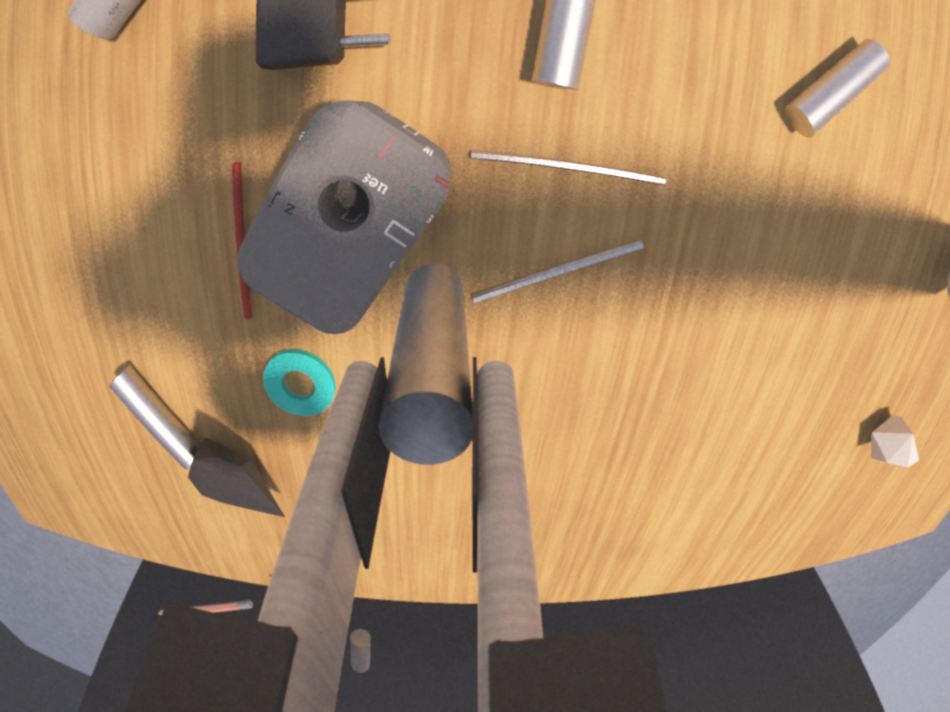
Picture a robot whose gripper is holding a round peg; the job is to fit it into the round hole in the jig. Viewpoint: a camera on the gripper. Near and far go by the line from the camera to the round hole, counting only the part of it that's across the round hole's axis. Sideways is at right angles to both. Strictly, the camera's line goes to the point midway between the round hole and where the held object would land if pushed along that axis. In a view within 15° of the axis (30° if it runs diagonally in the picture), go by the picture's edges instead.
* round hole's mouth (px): (342, 207)
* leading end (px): (434, 290)
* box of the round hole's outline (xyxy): [316, 181, 368, 233]
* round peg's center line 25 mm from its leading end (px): (431, 330)
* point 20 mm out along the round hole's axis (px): (326, 222)
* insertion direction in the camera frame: [-0.03, -0.51, 0.86]
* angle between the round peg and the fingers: 3 degrees
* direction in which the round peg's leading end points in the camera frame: [-0.05, -0.51, 0.86]
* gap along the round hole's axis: 21.6 mm
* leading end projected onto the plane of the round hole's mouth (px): (437, 266)
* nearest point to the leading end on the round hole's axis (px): (325, 224)
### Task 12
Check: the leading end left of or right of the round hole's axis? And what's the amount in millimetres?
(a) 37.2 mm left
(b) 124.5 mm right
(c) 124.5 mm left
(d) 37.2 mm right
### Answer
d
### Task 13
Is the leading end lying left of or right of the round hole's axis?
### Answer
right
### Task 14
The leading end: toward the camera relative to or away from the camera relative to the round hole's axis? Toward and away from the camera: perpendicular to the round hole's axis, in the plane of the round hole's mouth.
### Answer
away
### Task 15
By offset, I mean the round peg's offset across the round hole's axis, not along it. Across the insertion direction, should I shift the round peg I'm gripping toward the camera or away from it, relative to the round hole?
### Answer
I should shift it toward the camera.
